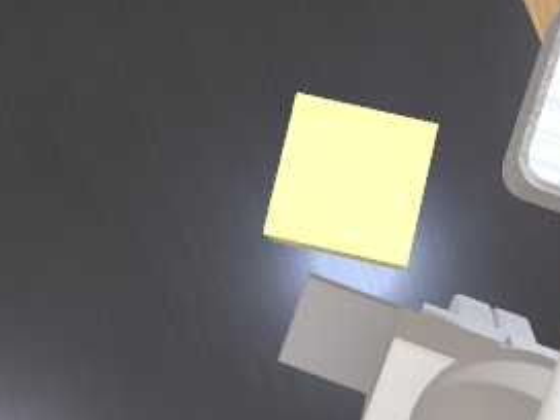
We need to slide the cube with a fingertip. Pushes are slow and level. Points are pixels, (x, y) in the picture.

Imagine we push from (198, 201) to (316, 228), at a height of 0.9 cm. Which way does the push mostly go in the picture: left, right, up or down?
right

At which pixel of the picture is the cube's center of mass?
(351, 186)

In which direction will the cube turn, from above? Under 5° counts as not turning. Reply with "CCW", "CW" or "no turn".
CCW
